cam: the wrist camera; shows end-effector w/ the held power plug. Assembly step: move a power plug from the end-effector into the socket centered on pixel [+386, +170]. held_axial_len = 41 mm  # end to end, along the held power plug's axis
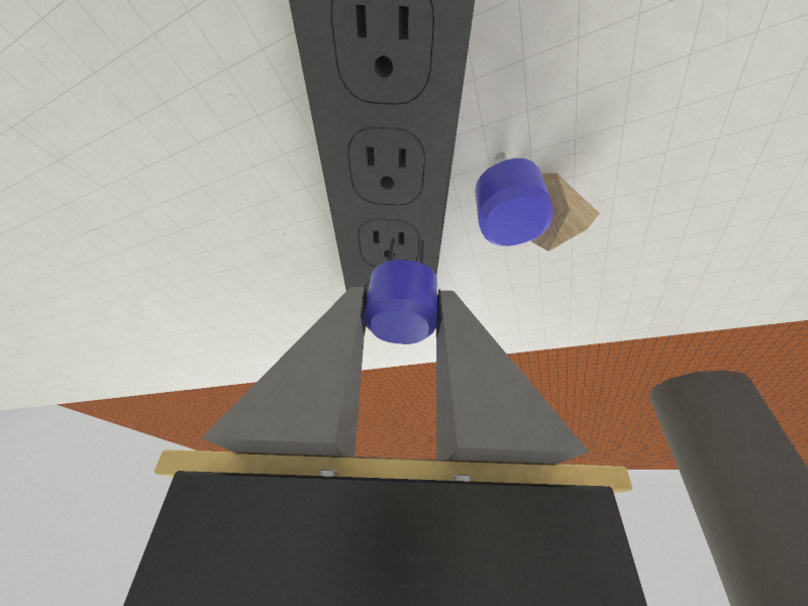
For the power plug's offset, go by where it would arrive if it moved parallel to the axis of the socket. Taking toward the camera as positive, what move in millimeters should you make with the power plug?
27.8 mm
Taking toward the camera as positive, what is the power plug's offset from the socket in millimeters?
-27.8 mm
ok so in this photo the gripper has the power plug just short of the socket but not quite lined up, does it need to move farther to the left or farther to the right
farther to the left
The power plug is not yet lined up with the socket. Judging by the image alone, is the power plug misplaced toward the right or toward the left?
Toward the right
